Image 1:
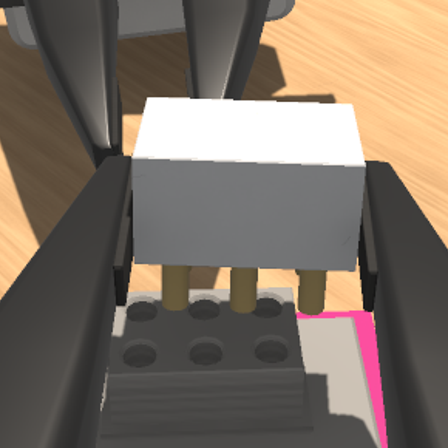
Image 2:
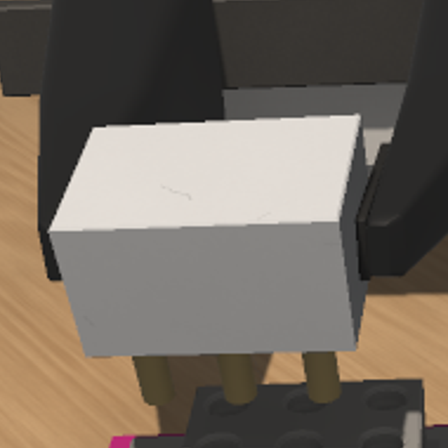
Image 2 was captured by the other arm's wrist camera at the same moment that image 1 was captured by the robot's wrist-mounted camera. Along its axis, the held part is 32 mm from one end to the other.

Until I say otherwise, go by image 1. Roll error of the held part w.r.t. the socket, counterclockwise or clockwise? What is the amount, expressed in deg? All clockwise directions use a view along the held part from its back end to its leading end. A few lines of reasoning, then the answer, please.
Across its leading end, its midline runs from (168, 284) to (318, 289)
Matched to the socket, that would run from (168, 287) to (317, 286)
So it's rolled about 4° clockwise
Final answer: Clockwise, 4°

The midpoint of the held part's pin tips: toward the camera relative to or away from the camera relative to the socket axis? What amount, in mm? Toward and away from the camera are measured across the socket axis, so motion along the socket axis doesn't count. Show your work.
Image 1: leading end at (243, 287), socket at (205, 328)
Image 2: leading end at (247, 367), socket at (303, 421)
Let g be the gap along the axis, d the offset away from image 1's camera, and s the offset to the right in image 1
s ≈ 7.1 mm
In image 1 it looks 7.3 mm out along the axis: 0.74 g + 0.67 d - 0.02 s = 7.3
In image 2 it looks 8.5 mm out along the axis: 0.85 g - 0.52 d + 0.09 s = 8.5
Solving: g = 9.6 mm, d = 0.5 mm
Final answer: Away, 0.5 mm

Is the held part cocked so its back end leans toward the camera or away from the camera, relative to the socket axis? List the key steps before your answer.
If it were straight, the held part would be seen about 50° from end-on
It's seen about 57° from end-on
Its back end leans 57 - 50 = 7° away from the camera, so its leading end points toward the camera
Final answer: Away

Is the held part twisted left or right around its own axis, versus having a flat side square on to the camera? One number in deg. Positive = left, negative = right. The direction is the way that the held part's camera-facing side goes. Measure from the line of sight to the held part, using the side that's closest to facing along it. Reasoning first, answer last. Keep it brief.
Across its leading end, its midline runs from (168, 284) to (318, 289)
Square to the camera, that would run from (168, 284) to (318, 290)
So it's rolled about 1° right
Final answer: -1
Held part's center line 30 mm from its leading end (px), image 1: (249, 137)
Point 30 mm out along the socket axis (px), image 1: (203, 197)
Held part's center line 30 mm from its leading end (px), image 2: (210, 181)
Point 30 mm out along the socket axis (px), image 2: (282, 231)
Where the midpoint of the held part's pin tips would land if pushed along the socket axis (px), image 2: (255, 423)
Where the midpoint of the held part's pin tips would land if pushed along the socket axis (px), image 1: (242, 326)

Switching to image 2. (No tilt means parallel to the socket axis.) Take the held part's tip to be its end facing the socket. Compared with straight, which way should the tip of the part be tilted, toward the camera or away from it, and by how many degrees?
Toward the camera, 7°

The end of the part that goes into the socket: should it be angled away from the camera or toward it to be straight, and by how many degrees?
Toward the camera, 7°

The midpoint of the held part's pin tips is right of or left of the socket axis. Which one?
Left

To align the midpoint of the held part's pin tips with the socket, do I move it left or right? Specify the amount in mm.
Right, 7.1 mm
